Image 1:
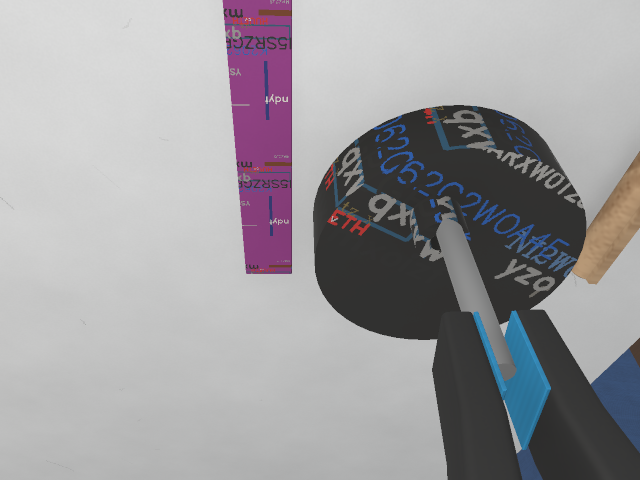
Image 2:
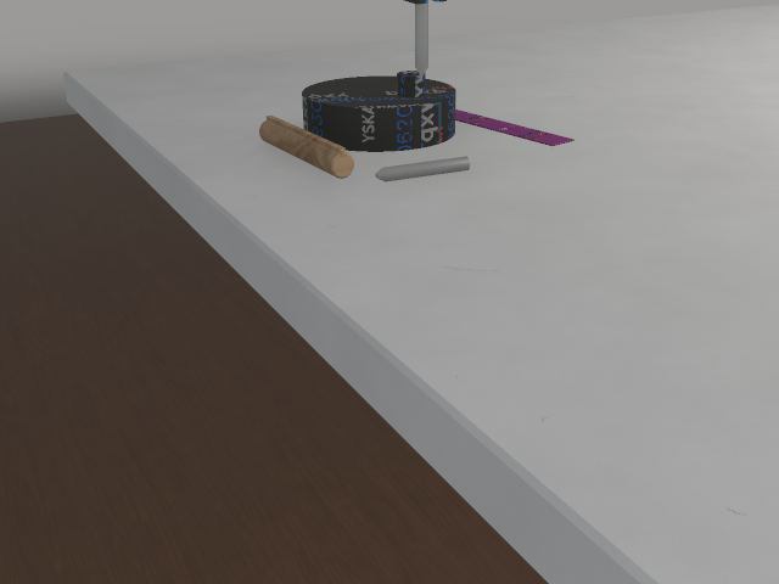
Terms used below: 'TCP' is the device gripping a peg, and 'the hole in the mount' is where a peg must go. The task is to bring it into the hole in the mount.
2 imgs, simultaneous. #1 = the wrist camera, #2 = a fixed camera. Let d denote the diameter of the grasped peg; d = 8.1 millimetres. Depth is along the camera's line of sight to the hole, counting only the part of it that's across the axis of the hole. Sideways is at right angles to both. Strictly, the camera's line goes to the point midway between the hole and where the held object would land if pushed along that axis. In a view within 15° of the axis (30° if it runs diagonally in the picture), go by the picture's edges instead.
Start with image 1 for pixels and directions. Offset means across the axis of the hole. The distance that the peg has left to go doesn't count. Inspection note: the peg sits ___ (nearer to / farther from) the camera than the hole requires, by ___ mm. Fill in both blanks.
Nearer to, 9 mm
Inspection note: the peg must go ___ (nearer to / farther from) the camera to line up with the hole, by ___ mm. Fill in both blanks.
Farther from, 9 mm
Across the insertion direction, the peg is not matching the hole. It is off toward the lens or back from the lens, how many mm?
Toward the lens, 9 mm.
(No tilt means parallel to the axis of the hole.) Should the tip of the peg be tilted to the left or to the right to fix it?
The tip should be tilted to the right.
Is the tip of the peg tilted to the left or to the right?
The tip is tilted to the left.
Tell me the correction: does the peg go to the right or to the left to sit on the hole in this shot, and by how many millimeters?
To the left, 3 millimeters
